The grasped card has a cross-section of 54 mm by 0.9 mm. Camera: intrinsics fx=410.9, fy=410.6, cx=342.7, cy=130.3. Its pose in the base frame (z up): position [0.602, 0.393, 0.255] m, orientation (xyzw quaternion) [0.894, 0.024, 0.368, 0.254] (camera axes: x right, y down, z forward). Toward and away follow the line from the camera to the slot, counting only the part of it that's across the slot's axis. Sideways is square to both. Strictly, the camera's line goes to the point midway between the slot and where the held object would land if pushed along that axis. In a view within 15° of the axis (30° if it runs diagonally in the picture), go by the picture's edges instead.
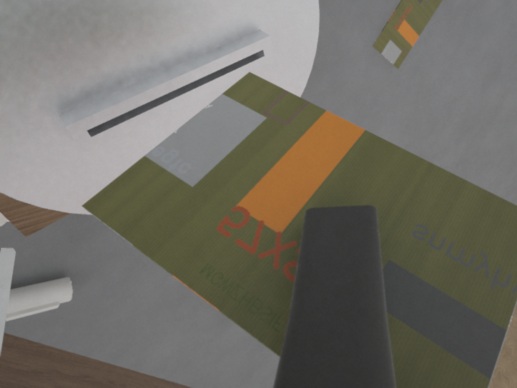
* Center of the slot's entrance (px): (185, 89)
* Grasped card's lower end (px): (178, 129)
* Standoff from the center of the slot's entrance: 20.3 mm
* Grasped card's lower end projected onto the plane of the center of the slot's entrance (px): (149, 95)
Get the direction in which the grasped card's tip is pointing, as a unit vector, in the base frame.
[-0.34, 0.05, -0.94]
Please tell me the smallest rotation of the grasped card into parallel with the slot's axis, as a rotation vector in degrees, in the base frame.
[-3, -20, 0]
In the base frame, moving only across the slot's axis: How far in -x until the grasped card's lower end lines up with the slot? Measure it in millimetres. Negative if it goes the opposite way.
-10.3
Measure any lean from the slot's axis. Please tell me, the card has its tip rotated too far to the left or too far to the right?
Too far to the left.
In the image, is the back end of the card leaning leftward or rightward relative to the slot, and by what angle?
Rightward, 14°
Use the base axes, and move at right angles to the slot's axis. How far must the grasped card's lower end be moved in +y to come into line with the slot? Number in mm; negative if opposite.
+1.2
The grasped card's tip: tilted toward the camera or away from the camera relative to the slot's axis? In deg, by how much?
15 deg toward
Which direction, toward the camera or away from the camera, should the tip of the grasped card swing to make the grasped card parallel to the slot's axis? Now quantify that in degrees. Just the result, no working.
15 deg away
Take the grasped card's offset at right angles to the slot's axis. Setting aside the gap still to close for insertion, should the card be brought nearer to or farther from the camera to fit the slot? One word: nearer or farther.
farther
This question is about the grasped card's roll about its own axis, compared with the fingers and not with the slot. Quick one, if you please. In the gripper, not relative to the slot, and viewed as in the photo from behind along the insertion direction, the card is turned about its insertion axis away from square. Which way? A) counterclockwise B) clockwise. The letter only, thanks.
A
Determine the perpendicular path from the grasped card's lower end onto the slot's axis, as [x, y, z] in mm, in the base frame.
[10.3, 1.2, 0.0]
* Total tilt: 20 deg
